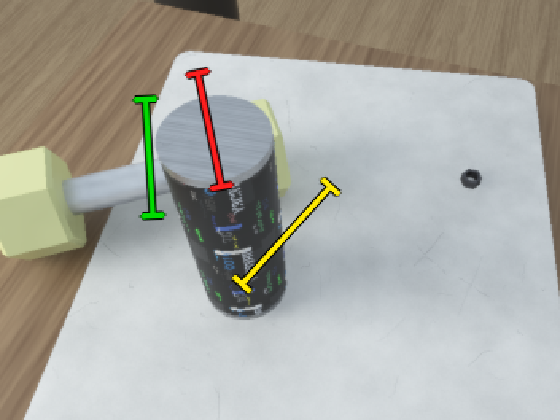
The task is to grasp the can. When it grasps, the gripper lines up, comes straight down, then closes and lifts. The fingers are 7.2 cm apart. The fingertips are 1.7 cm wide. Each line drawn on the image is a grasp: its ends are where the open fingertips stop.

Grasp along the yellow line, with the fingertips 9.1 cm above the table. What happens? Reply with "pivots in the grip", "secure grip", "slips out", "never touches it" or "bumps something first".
never touches it
